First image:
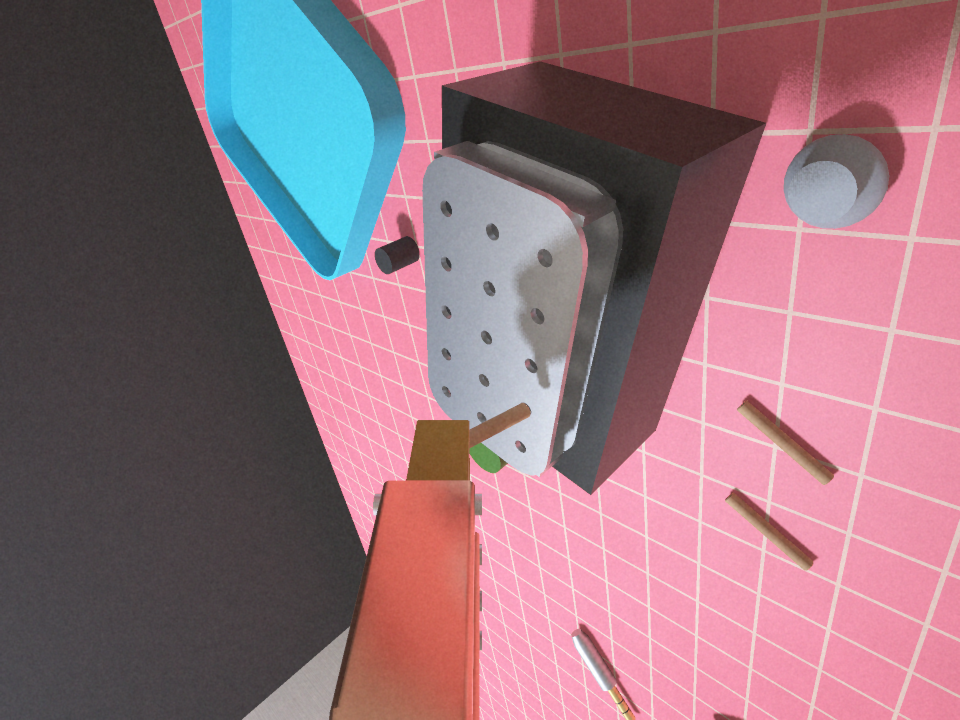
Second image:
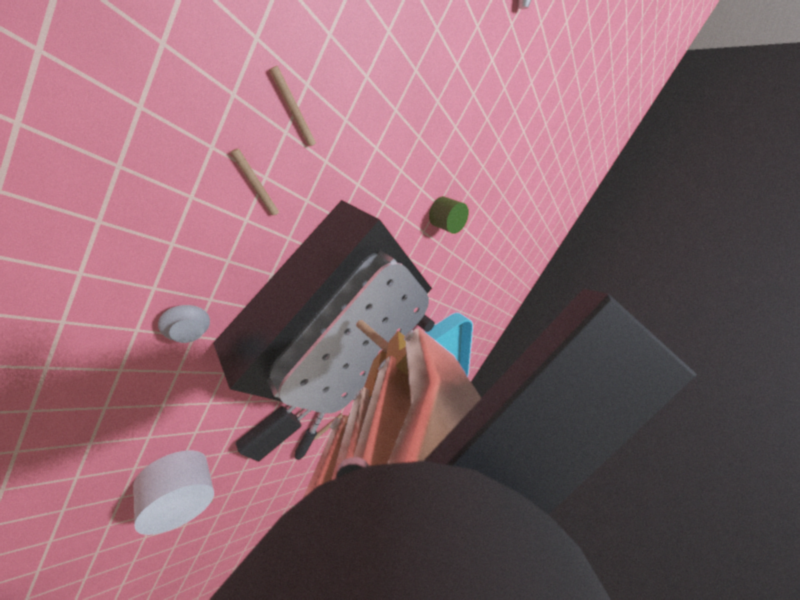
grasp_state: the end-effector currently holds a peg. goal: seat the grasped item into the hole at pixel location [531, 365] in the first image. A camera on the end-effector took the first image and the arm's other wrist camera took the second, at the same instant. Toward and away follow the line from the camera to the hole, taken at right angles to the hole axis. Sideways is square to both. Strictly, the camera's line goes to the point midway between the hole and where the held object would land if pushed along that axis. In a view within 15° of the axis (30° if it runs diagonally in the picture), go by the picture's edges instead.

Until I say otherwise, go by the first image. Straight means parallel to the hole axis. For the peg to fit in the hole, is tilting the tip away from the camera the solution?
Yes

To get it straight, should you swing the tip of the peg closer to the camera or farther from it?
farther

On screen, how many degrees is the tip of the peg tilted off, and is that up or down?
9°, down

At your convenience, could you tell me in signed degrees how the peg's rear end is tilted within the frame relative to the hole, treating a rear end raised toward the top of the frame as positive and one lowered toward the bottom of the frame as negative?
+9°

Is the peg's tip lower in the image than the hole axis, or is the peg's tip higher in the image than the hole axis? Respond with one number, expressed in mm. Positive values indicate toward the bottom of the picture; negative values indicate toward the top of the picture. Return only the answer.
10

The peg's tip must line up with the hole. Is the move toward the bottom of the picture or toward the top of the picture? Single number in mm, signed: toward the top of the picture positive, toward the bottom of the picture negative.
10
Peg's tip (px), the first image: [526, 409]
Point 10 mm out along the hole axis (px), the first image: [510, 380]
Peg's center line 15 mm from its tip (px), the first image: [488, 429]
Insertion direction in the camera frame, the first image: [0.70, -0.45, 0.56]
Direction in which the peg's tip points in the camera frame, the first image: [0.82, -0.37, 0.43]
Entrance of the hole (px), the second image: [347, 331]
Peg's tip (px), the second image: [358, 323]
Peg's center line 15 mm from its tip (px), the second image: [375, 337]
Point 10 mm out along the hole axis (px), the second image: [355, 340]
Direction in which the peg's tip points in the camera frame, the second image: [-0.71, -0.53, 0.46]
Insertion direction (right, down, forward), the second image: [-0.62, -0.47, 0.62]
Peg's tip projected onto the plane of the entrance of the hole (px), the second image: [351, 315]
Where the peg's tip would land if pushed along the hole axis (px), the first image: [542, 396]
